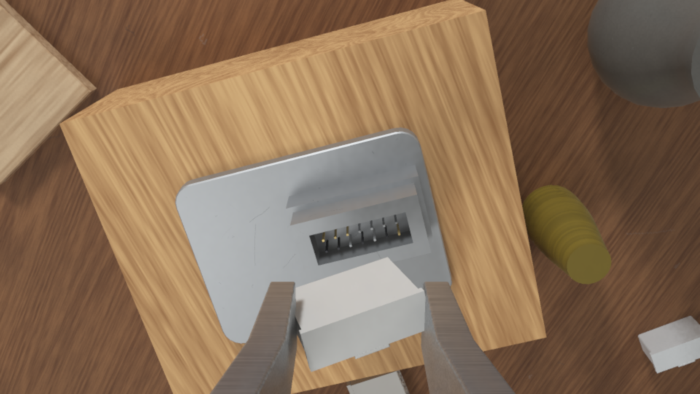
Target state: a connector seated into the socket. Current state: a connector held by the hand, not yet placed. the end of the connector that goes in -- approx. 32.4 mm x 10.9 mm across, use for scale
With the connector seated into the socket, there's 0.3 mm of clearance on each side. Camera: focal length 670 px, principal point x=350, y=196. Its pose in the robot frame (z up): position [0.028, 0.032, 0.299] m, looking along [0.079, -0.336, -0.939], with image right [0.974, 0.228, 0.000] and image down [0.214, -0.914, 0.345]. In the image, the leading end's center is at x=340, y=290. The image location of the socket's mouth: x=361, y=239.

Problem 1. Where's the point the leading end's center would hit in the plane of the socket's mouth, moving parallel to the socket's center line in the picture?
x=341, y=249

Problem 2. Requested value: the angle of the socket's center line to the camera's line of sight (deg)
24

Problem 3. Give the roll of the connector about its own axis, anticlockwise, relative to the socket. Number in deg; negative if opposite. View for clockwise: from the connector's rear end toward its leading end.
-3

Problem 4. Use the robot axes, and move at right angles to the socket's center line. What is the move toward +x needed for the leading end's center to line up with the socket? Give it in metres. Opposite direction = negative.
+0.006

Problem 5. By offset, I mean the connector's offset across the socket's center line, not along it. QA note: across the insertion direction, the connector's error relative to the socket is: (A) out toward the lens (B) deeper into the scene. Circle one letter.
B

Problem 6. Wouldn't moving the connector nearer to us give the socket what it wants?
Yes

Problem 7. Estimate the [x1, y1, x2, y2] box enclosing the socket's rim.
[309, 212, 413, 265]

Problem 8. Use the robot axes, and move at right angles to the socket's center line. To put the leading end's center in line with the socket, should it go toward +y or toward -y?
+y

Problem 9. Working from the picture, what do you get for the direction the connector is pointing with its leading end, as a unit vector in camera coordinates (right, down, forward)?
[-0.29, -0.27, 0.92]

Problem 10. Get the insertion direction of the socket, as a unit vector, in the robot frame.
[0.00, 0.00, -1.00]

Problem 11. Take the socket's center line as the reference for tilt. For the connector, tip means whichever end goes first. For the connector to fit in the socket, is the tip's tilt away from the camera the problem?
Yes

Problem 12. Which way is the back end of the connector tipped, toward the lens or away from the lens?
Toward the lens

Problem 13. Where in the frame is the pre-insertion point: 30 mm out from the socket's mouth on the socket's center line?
x=362, y=280

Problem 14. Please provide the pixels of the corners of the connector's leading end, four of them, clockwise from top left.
x=282, y=291, x=387, y=256, x=394, y=288, x=292, y=324

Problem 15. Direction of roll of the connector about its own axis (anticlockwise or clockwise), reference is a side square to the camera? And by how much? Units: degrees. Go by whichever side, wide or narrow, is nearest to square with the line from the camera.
18° clockwise

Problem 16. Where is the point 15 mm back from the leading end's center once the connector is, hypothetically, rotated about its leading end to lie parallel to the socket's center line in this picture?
x=339, y=316

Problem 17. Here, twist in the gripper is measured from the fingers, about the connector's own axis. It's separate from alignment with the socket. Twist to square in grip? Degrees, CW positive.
+13°

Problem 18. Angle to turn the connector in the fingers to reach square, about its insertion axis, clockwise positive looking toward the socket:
+13°

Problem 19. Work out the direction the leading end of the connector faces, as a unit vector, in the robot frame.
[-0.26, -0.13, -0.96]
